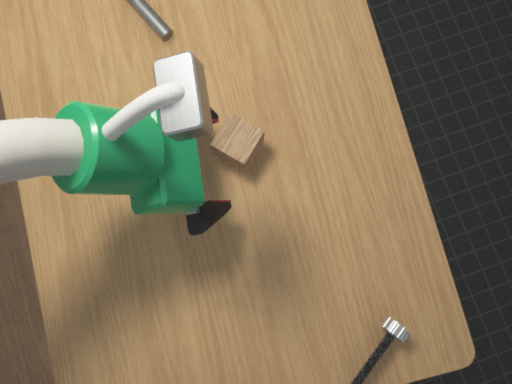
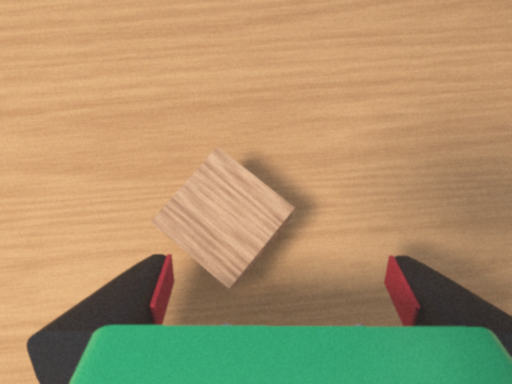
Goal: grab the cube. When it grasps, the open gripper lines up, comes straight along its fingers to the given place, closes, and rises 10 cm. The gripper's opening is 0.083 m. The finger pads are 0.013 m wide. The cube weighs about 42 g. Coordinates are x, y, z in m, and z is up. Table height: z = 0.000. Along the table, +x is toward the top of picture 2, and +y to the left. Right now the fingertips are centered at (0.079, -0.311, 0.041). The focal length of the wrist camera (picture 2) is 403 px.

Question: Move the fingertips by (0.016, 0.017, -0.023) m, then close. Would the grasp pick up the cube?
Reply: Yes.

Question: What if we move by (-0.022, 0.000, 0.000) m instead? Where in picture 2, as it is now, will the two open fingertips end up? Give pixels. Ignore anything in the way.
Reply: (170, 326) and (390, 327)

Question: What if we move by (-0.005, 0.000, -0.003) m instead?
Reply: (174, 280) and (384, 281)

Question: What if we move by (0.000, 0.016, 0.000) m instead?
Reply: (131, 267) and (343, 268)

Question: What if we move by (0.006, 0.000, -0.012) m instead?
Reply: (179, 254) and (376, 255)

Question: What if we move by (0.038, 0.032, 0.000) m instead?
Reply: (99, 174) and (301, 175)

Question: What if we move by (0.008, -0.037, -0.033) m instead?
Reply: (266, 253) and (440, 254)
